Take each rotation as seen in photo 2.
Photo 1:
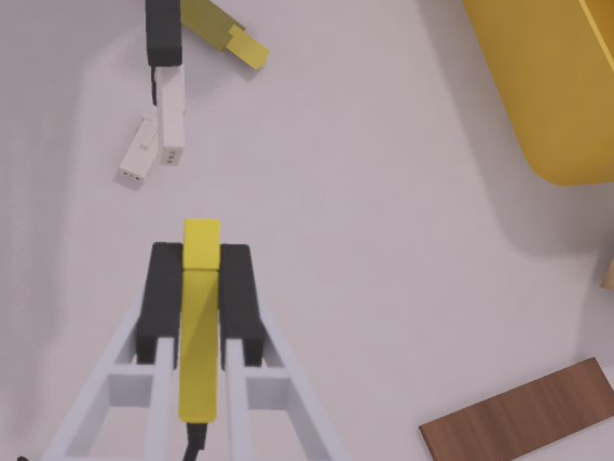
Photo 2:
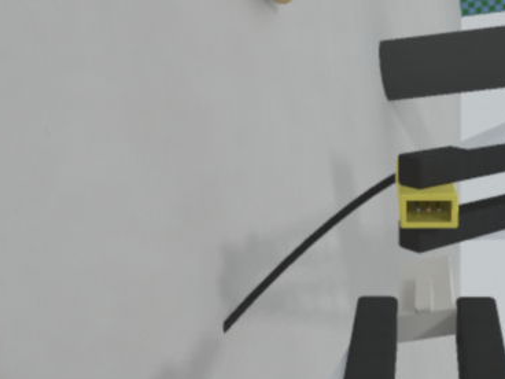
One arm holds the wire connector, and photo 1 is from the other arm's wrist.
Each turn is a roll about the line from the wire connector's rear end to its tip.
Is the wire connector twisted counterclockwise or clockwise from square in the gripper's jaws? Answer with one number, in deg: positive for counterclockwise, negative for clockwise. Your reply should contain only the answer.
10.1
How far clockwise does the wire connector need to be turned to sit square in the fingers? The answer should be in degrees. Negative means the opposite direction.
10.1
